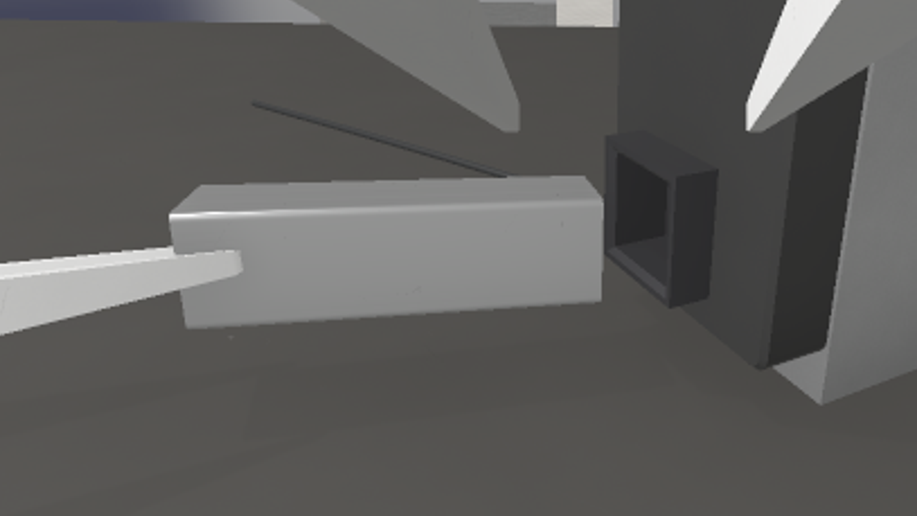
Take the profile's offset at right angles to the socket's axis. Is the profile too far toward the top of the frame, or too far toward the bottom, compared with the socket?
Too far toward the bottom
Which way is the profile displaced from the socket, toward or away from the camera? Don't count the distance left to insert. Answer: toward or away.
away
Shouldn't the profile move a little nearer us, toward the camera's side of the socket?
Yes
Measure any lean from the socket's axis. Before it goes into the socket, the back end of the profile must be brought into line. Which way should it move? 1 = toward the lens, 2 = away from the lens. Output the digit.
1
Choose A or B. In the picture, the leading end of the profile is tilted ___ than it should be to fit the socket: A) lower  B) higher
A
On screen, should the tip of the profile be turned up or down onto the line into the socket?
up
